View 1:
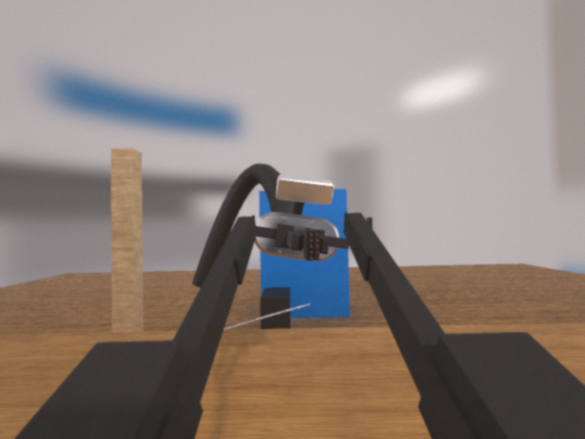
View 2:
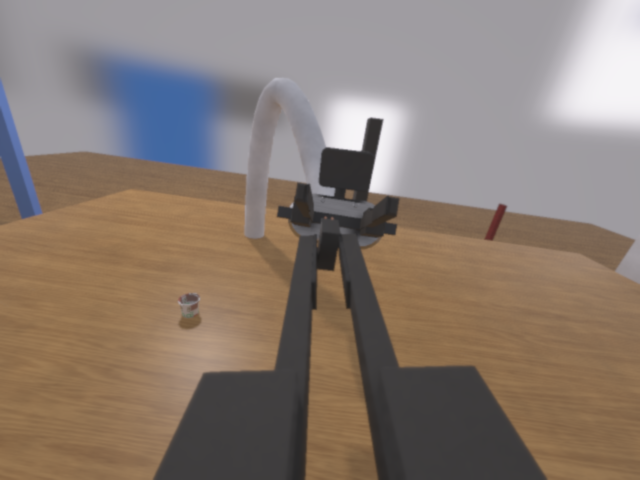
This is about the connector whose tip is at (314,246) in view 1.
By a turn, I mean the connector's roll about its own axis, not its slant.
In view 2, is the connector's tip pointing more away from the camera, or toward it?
Away

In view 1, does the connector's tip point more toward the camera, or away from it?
Toward

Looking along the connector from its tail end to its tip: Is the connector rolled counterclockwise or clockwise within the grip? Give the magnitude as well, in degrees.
9.4° clockwise

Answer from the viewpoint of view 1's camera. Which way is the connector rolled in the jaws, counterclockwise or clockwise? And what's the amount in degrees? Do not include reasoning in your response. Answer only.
9.4° counterclockwise

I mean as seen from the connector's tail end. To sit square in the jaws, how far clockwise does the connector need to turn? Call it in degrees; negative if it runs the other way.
-9.4
